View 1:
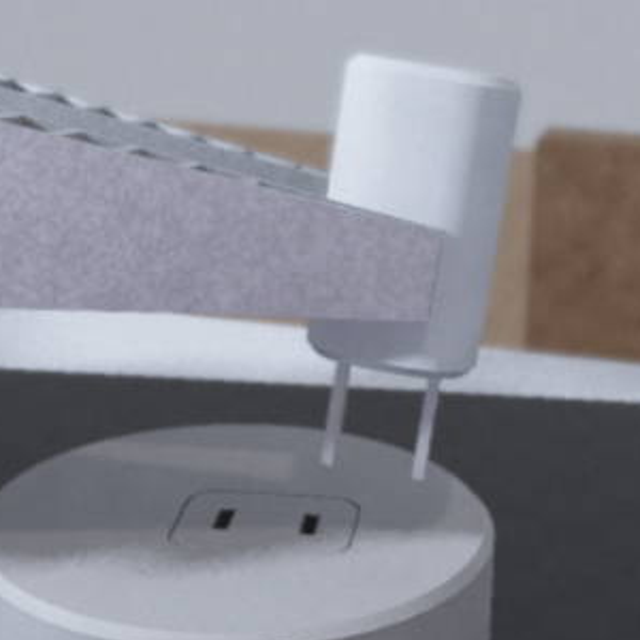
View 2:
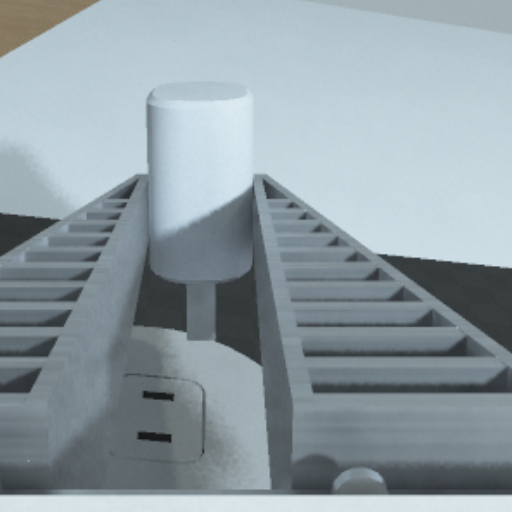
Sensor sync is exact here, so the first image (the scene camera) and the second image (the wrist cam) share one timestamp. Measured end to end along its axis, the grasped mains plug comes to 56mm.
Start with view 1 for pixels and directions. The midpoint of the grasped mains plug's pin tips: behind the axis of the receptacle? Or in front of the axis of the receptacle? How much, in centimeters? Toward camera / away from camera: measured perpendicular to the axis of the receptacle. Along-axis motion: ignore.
1.0 cm in front
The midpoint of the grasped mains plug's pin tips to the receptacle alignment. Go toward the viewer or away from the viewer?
away
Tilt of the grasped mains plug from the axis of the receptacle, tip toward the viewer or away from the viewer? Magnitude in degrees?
7° toward
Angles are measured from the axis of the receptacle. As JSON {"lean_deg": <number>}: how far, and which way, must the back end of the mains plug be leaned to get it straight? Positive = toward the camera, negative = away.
{"lean_deg": 7}
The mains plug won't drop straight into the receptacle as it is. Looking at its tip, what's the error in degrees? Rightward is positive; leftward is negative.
-7°
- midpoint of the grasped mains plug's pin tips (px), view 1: (373, 467)
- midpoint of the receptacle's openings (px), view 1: (266, 521)
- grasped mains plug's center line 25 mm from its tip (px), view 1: (401, 292)
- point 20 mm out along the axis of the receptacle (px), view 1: (268, 392)
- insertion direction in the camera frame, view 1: [-0.04, 0.96, 0.26]
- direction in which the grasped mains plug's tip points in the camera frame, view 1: [-0.16, 0.98, 0.14]
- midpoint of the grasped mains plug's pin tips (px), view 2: (201, 325)
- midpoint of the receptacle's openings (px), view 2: (156, 415)
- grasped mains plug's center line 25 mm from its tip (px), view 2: (201, 225)
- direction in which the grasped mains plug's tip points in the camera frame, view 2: [0.00, 0.97, 0.24]
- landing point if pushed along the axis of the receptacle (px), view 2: (195, 371)
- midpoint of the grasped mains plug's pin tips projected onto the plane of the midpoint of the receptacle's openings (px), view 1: (371, 552)
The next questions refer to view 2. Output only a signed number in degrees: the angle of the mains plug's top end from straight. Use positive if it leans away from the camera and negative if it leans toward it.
6
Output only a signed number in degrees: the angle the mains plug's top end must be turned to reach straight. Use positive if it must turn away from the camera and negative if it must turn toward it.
-6
